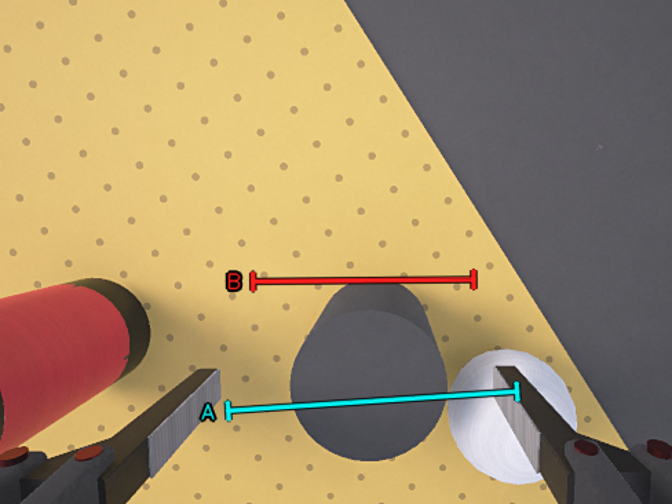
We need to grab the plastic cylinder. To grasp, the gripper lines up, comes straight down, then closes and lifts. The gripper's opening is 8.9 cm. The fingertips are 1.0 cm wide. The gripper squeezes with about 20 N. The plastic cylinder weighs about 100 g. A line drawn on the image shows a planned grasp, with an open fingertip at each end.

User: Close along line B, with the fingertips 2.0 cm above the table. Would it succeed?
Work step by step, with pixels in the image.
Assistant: Open fingertips: (253, 281) and (473, 279)
Way in: clear.
The fingers overlap it by 3.7 cm from their tips.
They only catch its edge, so the first finger pushes it aside.
Answer: No
